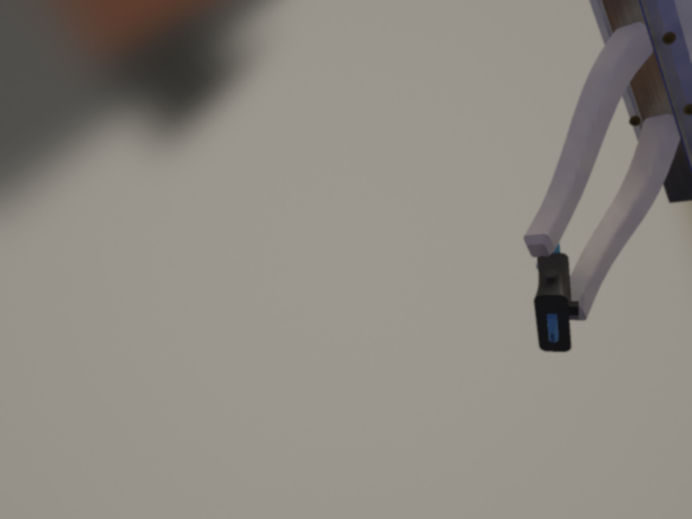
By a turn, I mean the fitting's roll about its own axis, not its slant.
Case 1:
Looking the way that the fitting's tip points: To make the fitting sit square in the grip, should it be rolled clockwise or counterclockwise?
clockwise
